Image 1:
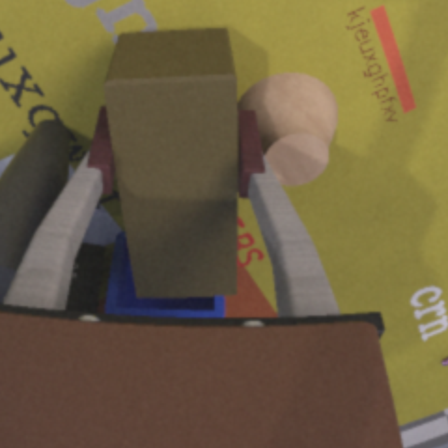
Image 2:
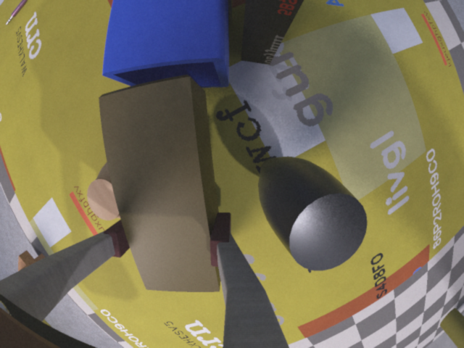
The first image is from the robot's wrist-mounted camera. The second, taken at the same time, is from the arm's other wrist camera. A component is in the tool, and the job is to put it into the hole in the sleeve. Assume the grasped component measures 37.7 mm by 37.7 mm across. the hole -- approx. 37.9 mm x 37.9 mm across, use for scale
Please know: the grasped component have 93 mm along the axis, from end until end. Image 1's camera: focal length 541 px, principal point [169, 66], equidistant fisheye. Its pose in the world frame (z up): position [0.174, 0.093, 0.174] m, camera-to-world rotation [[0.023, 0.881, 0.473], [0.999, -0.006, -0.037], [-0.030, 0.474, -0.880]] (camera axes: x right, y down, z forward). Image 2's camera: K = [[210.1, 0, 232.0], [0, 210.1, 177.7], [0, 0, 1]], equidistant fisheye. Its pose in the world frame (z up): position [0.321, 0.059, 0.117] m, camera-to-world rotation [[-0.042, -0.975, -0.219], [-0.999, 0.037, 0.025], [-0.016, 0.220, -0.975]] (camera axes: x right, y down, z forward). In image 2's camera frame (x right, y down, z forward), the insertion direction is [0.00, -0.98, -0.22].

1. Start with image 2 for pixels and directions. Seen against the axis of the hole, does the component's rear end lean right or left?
Right

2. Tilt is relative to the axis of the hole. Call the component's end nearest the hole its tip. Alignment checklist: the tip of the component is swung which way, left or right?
left

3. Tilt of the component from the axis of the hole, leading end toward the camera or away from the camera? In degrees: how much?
Toward, 1 deg

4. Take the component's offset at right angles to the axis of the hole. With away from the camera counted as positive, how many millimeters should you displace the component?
-4.2 mm
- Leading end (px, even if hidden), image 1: [187, 263]
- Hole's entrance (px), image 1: [166, 272]
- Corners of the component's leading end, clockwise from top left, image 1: [146, 235], [228, 232], [233, 294], [140, 297]
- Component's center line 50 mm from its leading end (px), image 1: [179, 165]
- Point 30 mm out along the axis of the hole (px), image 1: [168, 221]
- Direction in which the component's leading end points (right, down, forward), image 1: [0.07, 0.90, 0.43]
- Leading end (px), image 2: [157, 89]
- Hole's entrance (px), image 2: [173, 78]
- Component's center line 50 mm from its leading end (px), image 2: [172, 197]
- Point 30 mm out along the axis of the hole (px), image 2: [174, 147]
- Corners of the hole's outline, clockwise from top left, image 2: [112, 74], [213, 61], [221, 85], [150, 90]
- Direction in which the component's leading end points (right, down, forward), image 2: [-0.09, -0.96, -0.26]
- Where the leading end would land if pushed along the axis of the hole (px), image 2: [157, 81]
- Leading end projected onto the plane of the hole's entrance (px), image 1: [186, 270]

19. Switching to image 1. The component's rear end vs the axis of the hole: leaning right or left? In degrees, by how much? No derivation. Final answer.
Left, 5 deg

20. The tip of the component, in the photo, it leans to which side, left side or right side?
right
